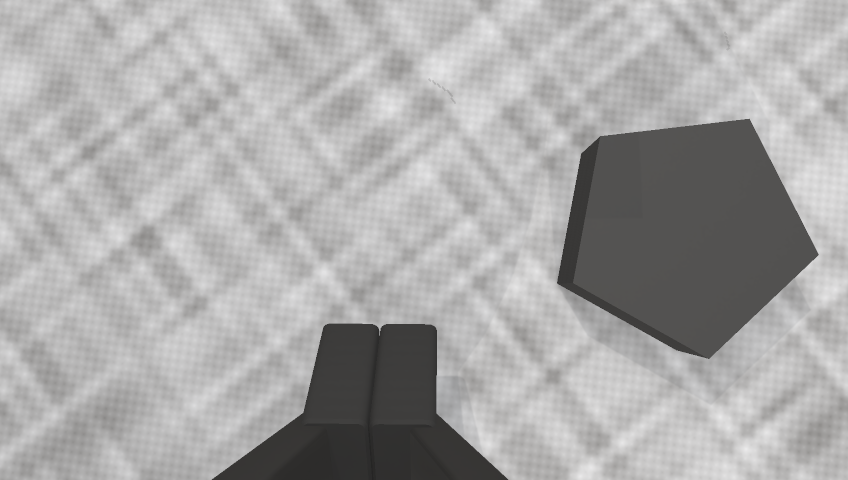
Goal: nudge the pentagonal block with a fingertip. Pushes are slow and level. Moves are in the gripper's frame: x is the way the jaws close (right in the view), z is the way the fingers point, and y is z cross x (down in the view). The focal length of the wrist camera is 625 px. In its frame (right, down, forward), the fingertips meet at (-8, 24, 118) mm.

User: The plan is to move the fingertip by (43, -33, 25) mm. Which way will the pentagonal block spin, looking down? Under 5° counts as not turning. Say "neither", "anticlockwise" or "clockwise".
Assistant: clockwise

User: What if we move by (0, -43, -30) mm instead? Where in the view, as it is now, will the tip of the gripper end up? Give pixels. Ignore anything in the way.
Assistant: (345, 278)

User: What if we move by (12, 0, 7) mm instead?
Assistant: (447, 343)
